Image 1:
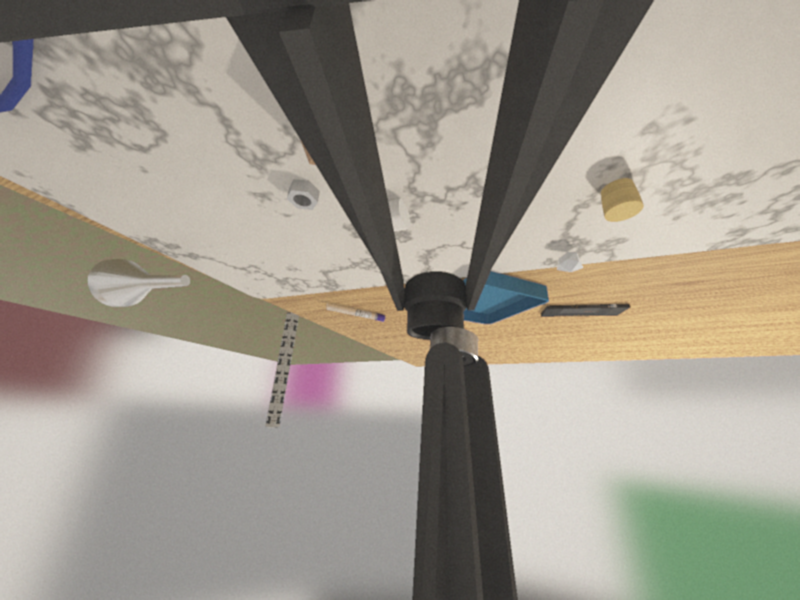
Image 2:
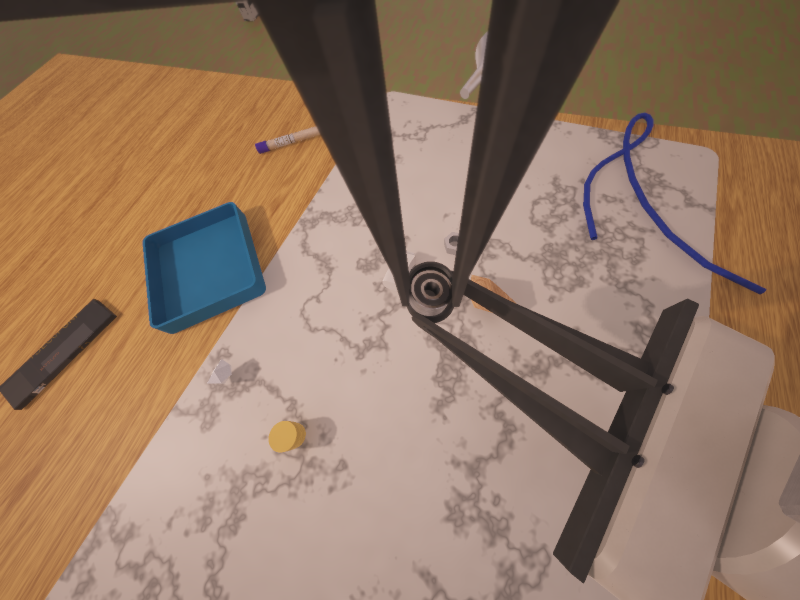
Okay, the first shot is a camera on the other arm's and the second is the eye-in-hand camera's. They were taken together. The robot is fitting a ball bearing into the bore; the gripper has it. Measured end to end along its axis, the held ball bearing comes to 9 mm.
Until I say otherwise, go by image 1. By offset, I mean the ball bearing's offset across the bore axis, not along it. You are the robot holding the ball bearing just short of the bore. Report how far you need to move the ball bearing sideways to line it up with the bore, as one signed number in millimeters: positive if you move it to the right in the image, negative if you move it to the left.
-8.0 mm
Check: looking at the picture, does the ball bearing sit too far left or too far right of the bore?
Too far right
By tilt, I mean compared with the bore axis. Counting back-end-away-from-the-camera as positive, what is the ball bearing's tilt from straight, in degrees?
-9 degrees
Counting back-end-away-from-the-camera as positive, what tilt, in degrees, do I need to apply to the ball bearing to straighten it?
9 degrees
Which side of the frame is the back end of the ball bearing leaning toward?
Left
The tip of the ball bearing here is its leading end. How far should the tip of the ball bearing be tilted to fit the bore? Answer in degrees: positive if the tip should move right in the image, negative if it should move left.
-6°
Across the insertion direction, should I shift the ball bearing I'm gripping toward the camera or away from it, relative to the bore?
I should shift it away from the camera.
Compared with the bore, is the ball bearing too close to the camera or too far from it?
Too close
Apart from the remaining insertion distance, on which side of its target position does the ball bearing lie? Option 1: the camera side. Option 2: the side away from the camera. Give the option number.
1
